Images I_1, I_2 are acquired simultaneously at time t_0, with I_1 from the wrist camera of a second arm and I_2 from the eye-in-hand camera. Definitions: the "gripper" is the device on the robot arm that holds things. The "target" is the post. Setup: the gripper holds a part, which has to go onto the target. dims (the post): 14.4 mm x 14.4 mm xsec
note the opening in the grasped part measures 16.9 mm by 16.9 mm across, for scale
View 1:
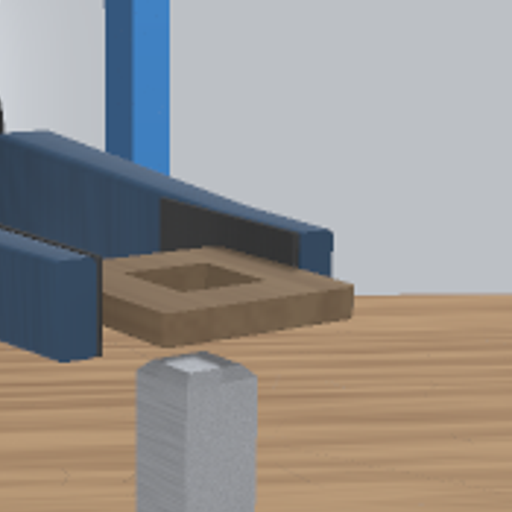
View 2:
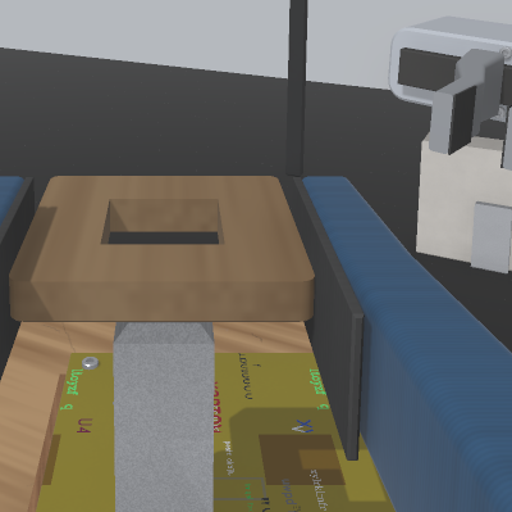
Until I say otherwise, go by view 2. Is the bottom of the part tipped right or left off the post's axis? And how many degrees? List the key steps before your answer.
Bottom at (163, 255)
10 mm back along its center line: (163, 190)
If it were straight, that would be at (163, 190)
The difference has a component of 0.0 px right
At about 6.91 px/mm, that's 0.0 / 6.91 = 0.0 mm
Its back end leans asin(0.0 / 10) = 0° that way
Answer: 0°
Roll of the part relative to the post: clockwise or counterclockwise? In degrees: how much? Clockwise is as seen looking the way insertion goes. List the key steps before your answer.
Across its bottom, its midline runs from (33, 255) to (292, 255)
Matched to the post, that would run from (33, 255) to (292, 255)
So it's rolled about 0°
Answer: 0°
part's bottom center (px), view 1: (193, 309)
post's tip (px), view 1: (197, 361)
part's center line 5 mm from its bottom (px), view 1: (194, 279)
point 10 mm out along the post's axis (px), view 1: (197, 302)
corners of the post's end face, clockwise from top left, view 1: (153, 359), (204, 350), (241, 364), (189, 372)
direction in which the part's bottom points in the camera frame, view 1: [-0.04, 0.95, 0.31]
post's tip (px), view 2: (164, 305)
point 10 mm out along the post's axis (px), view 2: (164, 242)
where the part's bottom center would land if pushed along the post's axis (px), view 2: (163, 309)
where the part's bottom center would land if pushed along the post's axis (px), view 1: (193, 359)
